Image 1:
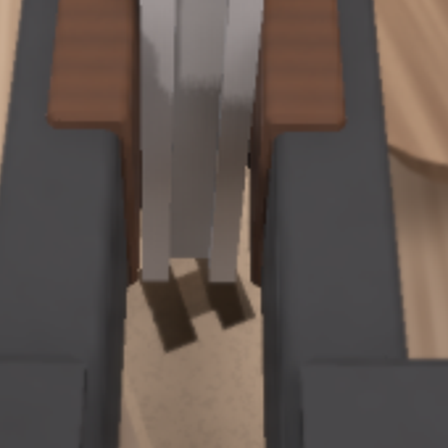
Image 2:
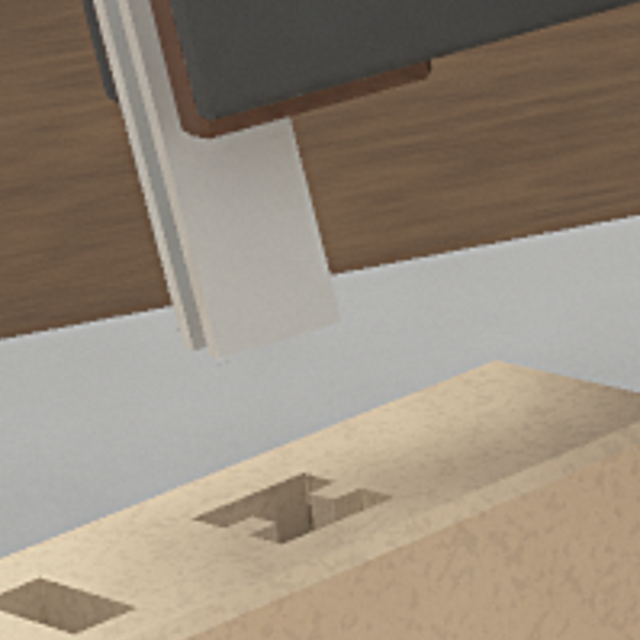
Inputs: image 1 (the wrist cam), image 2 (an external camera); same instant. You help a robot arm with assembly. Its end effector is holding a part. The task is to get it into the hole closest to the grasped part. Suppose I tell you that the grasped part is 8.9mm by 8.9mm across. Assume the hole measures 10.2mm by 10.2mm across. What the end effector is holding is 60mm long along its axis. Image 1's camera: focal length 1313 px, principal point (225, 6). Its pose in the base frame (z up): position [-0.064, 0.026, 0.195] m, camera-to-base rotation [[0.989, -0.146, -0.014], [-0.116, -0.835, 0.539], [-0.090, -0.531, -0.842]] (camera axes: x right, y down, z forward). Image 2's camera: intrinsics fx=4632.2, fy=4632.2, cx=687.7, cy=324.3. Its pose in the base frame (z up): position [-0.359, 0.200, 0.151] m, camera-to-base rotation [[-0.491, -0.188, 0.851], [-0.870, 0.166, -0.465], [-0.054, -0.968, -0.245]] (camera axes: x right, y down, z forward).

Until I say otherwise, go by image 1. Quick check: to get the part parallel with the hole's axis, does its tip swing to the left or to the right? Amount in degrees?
10 deg right

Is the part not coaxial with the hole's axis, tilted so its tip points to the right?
No

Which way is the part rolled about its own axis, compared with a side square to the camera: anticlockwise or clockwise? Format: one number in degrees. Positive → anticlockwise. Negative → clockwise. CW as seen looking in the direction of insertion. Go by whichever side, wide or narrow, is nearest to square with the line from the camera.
1

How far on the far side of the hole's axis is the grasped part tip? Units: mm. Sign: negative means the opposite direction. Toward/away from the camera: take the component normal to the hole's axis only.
0

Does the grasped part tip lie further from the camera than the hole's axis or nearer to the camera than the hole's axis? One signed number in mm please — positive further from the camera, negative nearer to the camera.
0

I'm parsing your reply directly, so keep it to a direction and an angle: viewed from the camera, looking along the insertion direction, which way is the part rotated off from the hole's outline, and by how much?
clockwise 20°

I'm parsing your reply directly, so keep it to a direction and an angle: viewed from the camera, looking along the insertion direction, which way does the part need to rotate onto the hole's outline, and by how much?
counterclockwise 20°

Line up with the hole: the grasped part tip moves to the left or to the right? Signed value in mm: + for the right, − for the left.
-1

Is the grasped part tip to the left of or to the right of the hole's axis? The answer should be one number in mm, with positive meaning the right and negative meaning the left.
1

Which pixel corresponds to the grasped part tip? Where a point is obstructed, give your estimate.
(189, 240)

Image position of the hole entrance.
(195, 293)

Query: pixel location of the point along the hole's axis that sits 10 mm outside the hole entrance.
(181, 251)

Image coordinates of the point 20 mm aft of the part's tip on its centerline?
(194, 124)

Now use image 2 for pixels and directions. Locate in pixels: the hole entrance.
(292, 508)

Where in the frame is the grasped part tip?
(262, 335)

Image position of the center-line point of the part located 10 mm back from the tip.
(226, 195)

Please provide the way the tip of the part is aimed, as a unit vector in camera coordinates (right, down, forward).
[0.23, 0.96, 0.17]

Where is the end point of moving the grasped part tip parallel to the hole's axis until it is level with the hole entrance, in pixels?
(288, 502)

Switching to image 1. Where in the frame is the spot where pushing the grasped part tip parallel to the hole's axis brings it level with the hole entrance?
(206, 294)

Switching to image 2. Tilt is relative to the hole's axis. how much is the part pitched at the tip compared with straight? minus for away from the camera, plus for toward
+8°

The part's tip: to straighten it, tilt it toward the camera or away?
Away, by 8°.
